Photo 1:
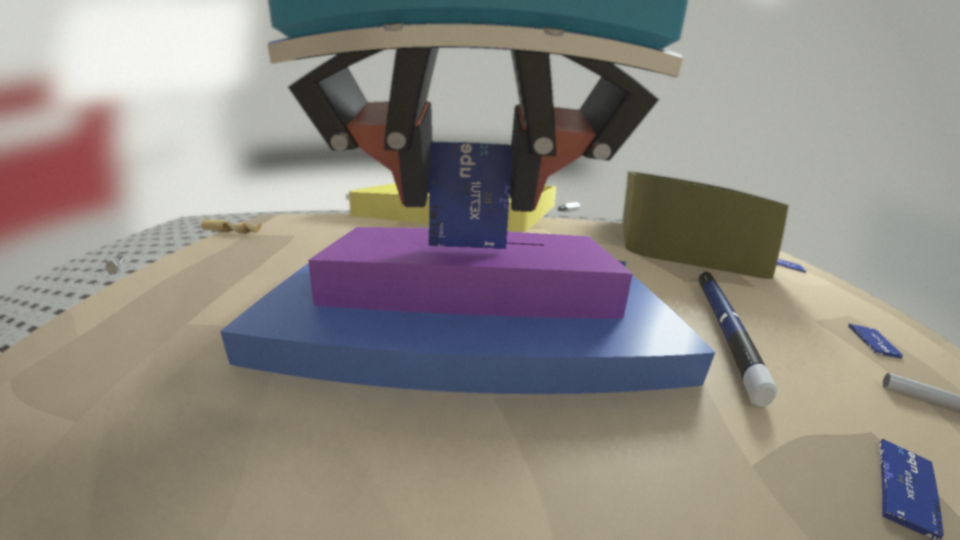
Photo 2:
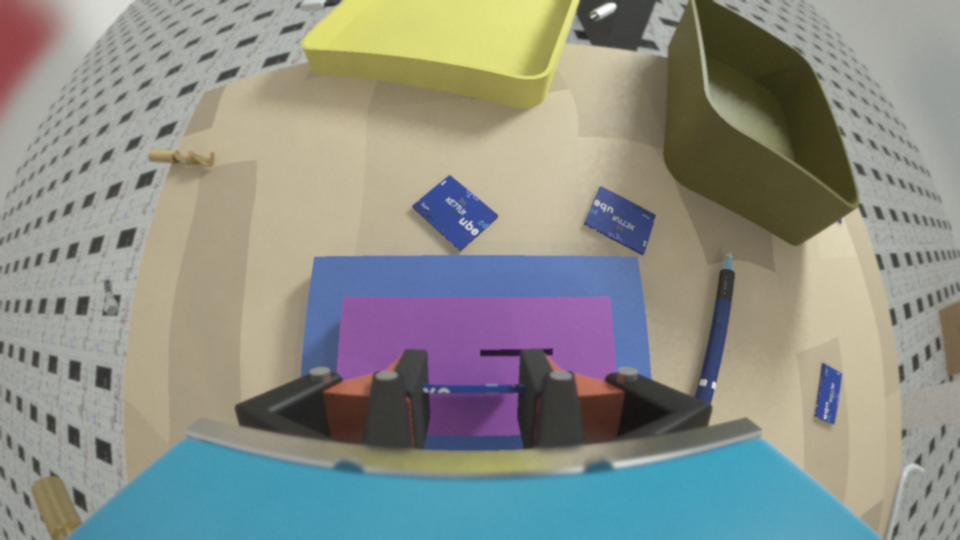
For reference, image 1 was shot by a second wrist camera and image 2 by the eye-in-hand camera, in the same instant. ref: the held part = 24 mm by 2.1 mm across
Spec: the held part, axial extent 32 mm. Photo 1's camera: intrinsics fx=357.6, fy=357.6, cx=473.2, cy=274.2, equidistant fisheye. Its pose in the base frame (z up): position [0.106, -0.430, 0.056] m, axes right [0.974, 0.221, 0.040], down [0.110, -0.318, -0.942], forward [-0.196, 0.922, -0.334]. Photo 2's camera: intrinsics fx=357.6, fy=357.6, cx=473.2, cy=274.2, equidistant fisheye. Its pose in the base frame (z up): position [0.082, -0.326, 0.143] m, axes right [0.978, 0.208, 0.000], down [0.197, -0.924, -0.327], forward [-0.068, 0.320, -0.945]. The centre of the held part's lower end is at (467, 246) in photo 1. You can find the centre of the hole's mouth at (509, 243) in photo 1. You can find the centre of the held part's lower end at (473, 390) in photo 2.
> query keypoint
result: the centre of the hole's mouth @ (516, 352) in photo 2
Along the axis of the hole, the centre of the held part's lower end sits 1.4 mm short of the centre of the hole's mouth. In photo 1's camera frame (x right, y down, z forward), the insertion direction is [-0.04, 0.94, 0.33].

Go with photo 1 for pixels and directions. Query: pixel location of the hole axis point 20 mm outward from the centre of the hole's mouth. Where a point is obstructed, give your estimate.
(513, 185)

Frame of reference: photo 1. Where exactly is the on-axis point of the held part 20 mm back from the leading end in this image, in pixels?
(469, 182)

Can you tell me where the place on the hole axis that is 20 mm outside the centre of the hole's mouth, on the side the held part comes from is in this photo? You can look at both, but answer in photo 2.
(525, 344)

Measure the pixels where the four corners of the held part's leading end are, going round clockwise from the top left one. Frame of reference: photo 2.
(436, 386), (511, 386), (511, 393), (436, 393)

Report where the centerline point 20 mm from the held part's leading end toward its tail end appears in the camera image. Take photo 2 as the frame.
(473, 389)

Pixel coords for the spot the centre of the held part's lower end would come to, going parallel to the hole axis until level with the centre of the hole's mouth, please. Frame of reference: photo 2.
(473, 390)

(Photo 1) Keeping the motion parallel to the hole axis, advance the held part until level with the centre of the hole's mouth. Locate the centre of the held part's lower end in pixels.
(467, 251)

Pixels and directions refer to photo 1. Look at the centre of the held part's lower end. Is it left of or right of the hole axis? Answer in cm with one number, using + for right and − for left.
-1.4

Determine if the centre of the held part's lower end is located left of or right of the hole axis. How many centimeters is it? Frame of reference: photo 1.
1.4 cm left

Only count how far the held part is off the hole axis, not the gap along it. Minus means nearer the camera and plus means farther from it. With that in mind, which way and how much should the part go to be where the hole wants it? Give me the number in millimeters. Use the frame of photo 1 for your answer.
+13 mm

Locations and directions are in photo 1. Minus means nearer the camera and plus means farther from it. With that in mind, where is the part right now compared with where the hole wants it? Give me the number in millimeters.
-13 mm
